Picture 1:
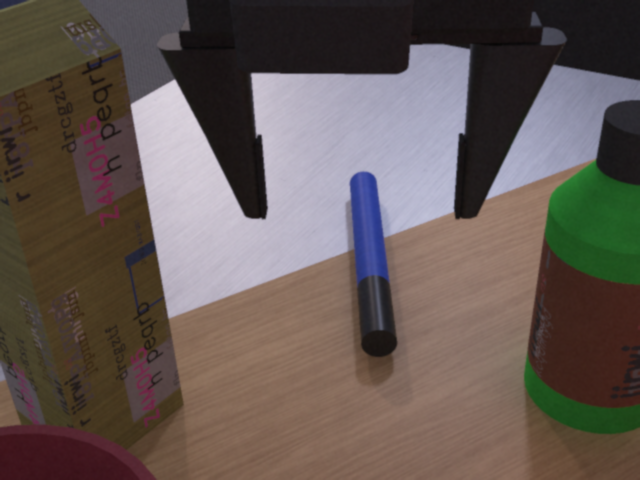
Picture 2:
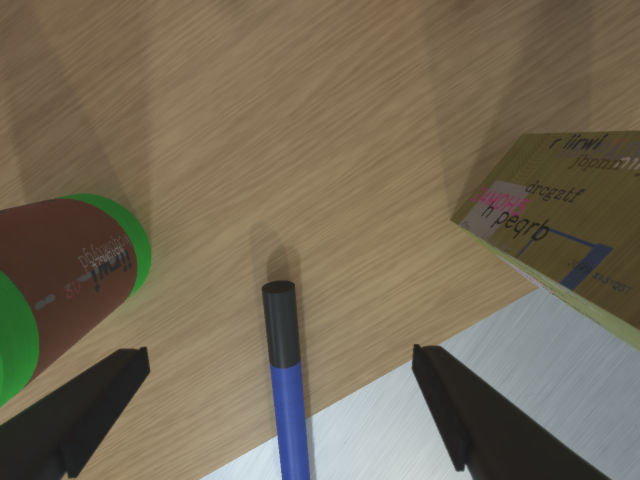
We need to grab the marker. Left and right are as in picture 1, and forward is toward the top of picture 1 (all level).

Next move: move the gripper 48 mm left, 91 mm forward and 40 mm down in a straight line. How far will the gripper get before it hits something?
All the way
